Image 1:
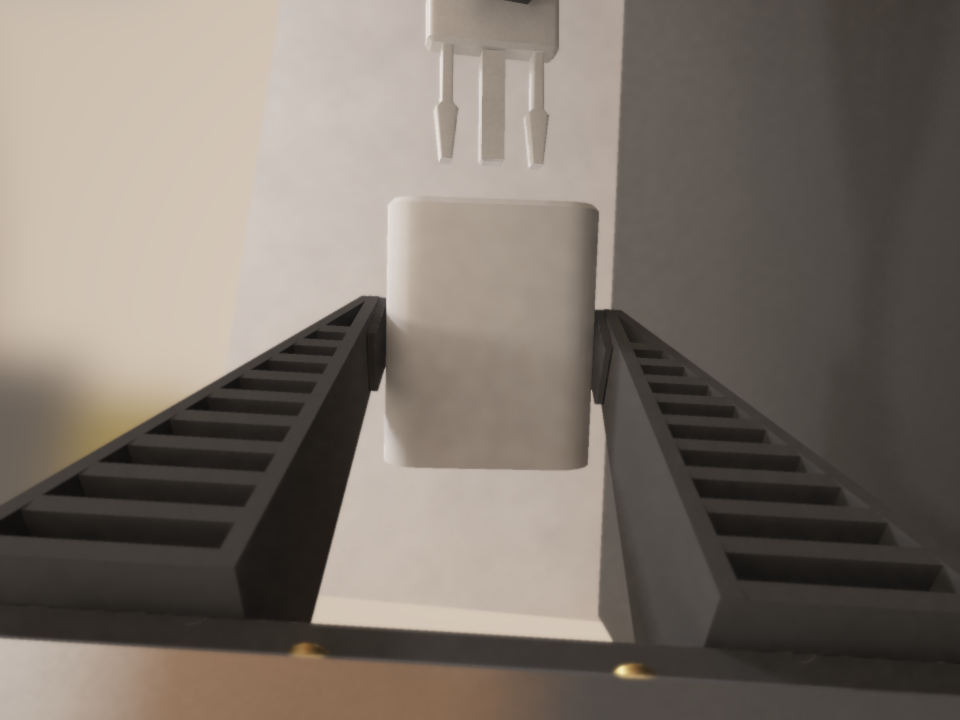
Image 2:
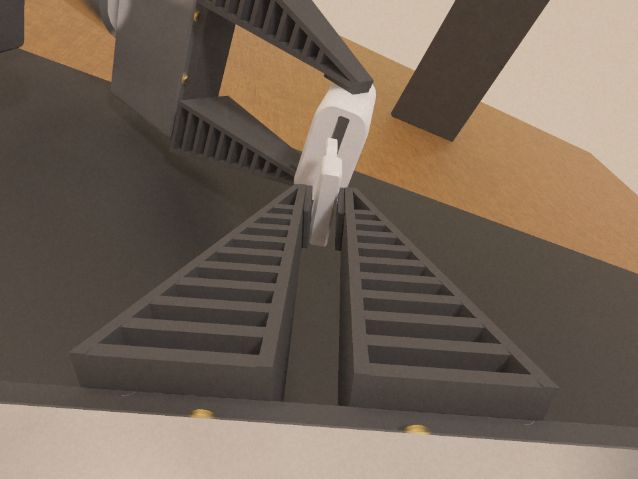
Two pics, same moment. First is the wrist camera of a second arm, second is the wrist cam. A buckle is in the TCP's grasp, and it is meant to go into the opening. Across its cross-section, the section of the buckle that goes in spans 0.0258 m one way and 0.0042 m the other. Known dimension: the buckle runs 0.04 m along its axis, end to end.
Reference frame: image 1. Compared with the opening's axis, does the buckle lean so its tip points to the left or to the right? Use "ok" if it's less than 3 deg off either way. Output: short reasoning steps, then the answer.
Tip at [491, 163]
30 mm back along its center line: [492, 32]
If it were straight, that would be at [495, 25]
The difference has a component of 2.4 px to the left
At about 4.47 px/mm, that's 2.4 / 4.47 = 0.5 mm
Its tail end leans asin(0.5 / 30) = 1° that way, so its tip points to the right
Final answer: ok
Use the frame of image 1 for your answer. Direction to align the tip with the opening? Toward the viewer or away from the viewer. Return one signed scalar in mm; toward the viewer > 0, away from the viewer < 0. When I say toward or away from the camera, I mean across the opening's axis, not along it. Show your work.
Image 1: tip at [491, 163], opening at [466, 204]
Image 2: tip at [327, 164], opening at [334, 146]
Let g be the gap along the axis, d the offset away from image 1's camera, and s the offset to the right in image 1
s ≈ 5.2 mm
In image 1 it looks 9.1 mm out along the axis: 0.99 g - 0.13 d = 9.1
In image 2 it looks 0.0 mm across the axis (right is positive): 1.0 d - 0.01 s = 0.0
Solving: g = 9.2 mm, d = 0.1 mm
Final answer: 0.1
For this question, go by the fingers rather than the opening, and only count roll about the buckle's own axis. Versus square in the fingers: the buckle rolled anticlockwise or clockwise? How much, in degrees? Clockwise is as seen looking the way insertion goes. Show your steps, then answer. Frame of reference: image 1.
Across its tip, its midline runs from [439, 160] to [541, 167]
Square in the fingers, that would run from [440, 158] to [539, 168]
So it's rolled about 7° clockwise
Final answer: 7 deg clockwise
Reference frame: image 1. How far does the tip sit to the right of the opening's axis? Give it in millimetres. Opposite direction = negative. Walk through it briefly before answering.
Tip at [491, 163], opening at [466, 204]
Gap along the axis ≈ 9.2 mm
Pushed straight in, it lands at [489, 205]
Its miss has a component of 23.1 px to the right
Scale that way ≈ 4.42 px/mm
Offset = 23.1 / 4.42 = 5.2 mm
Final answer: 5.2
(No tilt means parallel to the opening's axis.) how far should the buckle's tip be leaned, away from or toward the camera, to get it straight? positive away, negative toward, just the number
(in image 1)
+7°
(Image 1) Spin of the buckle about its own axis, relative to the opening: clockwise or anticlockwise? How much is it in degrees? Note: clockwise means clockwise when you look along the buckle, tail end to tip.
8 deg anticlockwise
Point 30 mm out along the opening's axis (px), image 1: [470, 67]
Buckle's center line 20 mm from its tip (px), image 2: [325, 186]
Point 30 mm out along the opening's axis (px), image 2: [323, 173]
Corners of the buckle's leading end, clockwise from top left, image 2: [327, 137], [337, 139], [326, 190], [317, 188]
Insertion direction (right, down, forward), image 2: [0.16, -0.52, 0.84]
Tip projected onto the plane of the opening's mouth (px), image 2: [330, 156]
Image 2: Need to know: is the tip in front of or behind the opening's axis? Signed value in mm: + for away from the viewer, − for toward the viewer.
5.2
